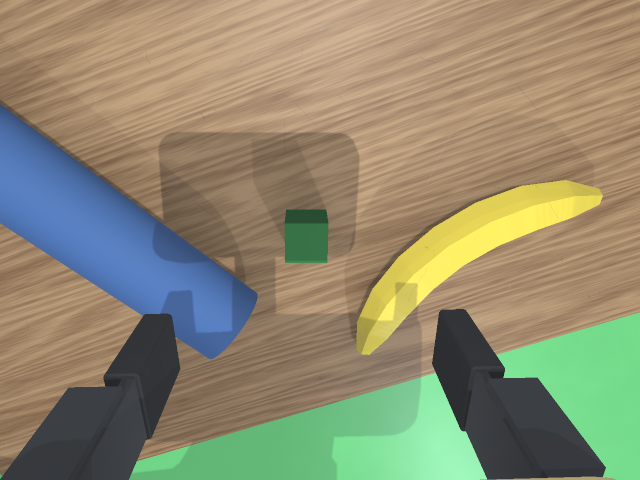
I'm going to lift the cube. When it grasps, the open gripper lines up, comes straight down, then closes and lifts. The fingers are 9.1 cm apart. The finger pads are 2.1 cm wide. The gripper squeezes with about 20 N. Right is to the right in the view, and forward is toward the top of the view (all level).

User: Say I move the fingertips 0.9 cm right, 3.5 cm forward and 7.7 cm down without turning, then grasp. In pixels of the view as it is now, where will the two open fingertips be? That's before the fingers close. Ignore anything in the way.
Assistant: [231, 187] and [415, 186]

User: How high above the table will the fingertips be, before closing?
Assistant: 0.8 cm

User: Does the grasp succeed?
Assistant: No
